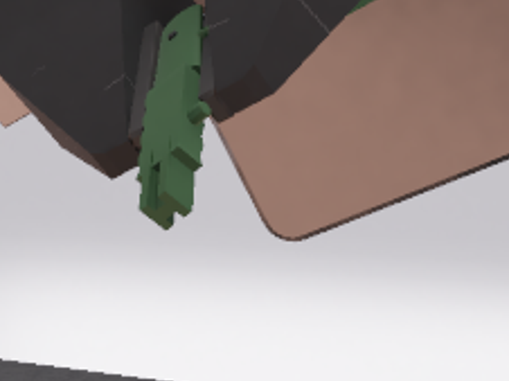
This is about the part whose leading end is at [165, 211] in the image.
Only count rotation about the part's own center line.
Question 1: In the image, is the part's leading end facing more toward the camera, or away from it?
Toward
